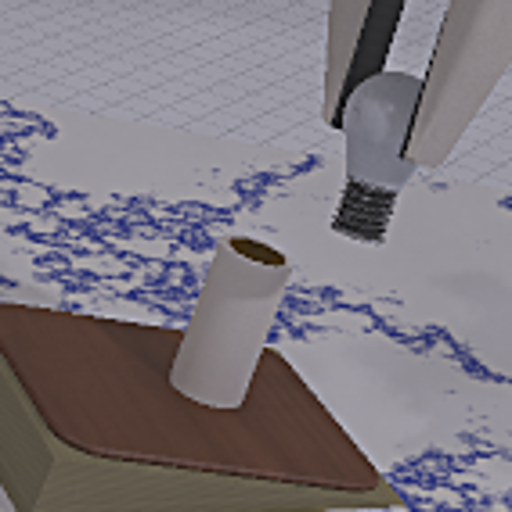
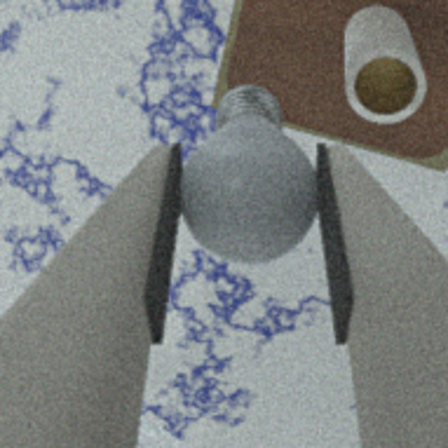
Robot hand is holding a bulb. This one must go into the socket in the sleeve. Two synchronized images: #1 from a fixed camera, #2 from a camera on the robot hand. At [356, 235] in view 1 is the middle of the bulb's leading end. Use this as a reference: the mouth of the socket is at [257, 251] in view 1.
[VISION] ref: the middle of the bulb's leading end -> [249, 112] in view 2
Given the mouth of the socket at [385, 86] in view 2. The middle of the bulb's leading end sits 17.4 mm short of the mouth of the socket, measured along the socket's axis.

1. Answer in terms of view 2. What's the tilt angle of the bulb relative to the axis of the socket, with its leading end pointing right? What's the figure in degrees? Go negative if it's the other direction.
-8

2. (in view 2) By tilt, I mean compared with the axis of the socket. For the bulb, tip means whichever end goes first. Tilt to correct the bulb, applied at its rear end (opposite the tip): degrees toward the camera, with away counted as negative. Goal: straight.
4°

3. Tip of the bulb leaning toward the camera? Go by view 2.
Yes
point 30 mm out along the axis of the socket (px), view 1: [304, 128]
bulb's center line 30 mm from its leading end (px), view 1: [400, 99]
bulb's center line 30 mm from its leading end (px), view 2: [249, 215]
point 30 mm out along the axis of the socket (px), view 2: [396, 156]
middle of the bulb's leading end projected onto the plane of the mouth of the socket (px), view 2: [261, 77]
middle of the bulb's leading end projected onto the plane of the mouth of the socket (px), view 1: [327, 309]
